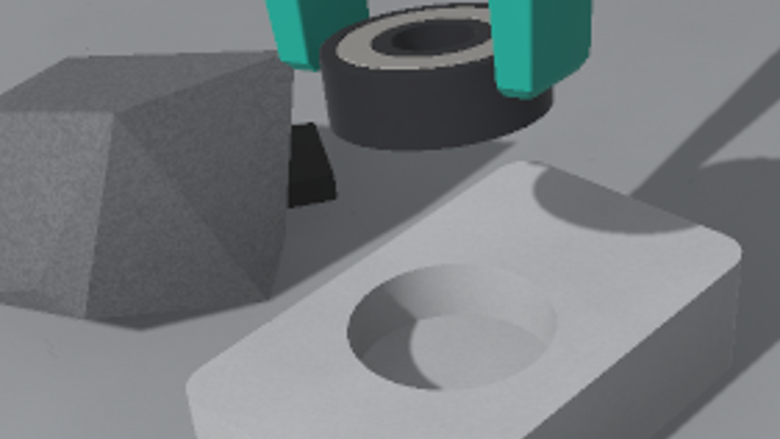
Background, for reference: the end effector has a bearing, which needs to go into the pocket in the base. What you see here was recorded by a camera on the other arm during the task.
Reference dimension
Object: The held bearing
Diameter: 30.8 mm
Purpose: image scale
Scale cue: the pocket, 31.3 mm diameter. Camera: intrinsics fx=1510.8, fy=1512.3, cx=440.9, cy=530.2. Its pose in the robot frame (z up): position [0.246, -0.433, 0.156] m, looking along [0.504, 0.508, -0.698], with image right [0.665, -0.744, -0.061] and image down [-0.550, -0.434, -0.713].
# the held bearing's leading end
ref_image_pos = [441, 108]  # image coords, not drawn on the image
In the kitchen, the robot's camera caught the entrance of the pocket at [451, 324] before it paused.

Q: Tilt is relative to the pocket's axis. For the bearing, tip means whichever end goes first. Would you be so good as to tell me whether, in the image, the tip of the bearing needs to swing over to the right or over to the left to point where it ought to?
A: It needs to swing 2.4° over to the left.
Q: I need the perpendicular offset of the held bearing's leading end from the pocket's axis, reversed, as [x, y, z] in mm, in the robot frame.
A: [-4.0, -3.1, 0.0]
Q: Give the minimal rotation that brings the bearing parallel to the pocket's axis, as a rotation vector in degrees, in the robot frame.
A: [9, -5, 0]
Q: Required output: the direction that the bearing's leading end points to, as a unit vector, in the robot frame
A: [-0.09, -0.15, -0.98]
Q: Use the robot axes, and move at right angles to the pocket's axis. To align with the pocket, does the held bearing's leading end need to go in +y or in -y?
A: -y
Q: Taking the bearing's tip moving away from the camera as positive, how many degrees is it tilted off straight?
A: -9.9°
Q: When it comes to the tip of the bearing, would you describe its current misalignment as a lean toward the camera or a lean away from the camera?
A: Toward
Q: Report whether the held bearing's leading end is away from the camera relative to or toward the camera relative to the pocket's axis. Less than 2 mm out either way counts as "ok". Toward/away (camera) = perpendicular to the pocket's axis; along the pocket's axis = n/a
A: Away
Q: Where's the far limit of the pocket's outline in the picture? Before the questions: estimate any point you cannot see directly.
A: [447, 264]
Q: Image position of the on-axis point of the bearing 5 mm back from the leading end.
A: [437, 72]
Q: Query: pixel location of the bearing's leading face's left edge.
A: [329, 121]
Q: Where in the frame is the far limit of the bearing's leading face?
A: [439, 73]
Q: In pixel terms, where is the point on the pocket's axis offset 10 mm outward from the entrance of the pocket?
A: [447, 267]
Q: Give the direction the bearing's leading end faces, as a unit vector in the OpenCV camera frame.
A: [0.11, 0.82, 0.56]
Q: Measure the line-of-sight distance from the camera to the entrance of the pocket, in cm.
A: 22.7 cm
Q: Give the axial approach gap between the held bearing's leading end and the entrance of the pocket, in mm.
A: 32.5
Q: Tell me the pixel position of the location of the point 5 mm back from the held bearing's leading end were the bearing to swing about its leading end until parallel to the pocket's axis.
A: [438, 74]
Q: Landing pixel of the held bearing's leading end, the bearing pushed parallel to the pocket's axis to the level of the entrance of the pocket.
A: [454, 303]
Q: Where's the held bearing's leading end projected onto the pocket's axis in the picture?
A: [438, 127]
